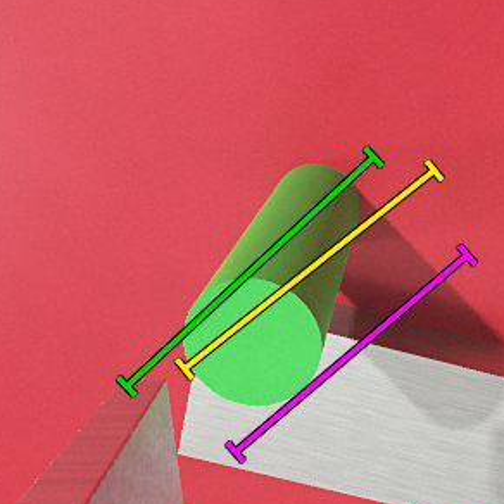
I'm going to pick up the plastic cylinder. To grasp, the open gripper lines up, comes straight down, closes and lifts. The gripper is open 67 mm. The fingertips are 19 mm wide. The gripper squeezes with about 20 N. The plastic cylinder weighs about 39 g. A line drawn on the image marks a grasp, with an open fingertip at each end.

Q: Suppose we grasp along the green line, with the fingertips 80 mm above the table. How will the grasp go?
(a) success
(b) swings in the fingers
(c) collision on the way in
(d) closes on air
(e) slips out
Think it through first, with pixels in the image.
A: Open fingertips: (126, 386) and (373, 157)
Way in: clear.
The fingers overlap it by 16 mm from their tips.
Width at the pads: 23 mm
Once gripped, the pads press on it head-on.
Weight: about 39 g
Center of mass: (291, 259), 6 mm horizontally from the middle of where it's gripped
The pads can hold that.
Answer: a
